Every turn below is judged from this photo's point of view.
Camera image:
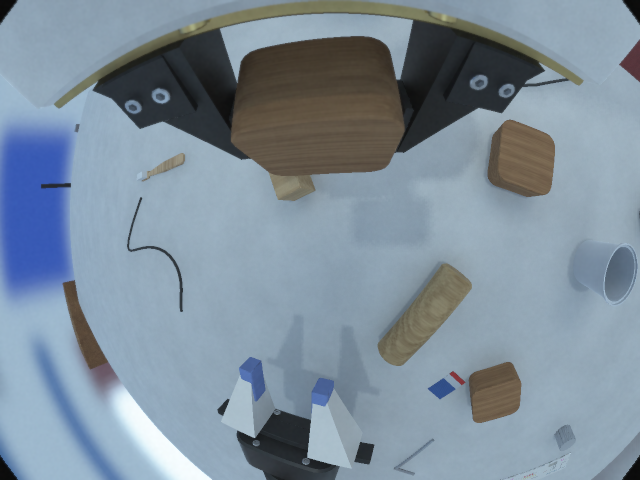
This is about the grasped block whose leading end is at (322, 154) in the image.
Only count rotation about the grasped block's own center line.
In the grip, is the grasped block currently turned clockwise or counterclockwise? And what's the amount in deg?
6° counterclockwise
